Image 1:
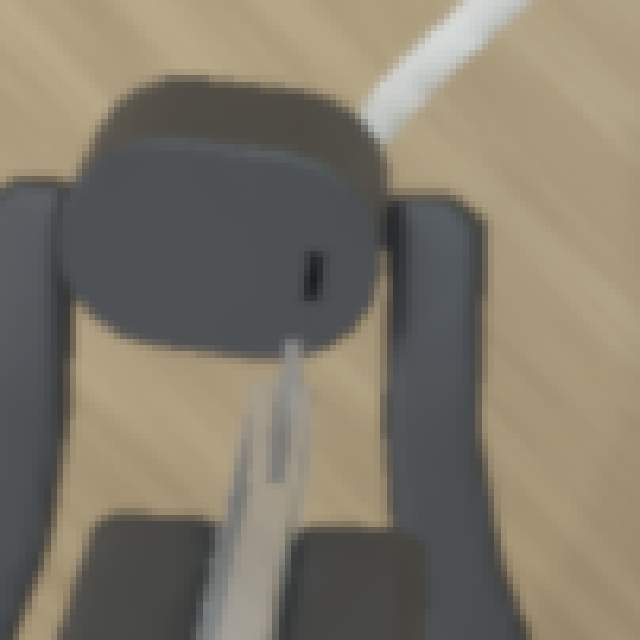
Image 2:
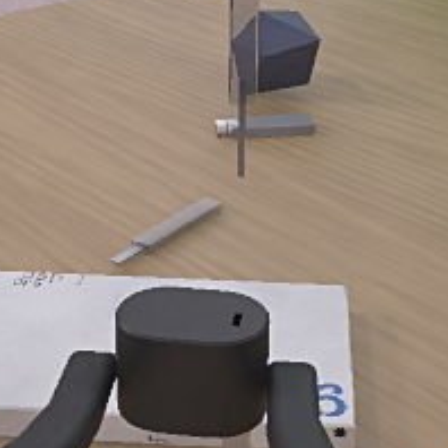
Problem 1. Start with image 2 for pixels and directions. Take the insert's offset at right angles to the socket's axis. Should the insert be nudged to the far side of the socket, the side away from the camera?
No
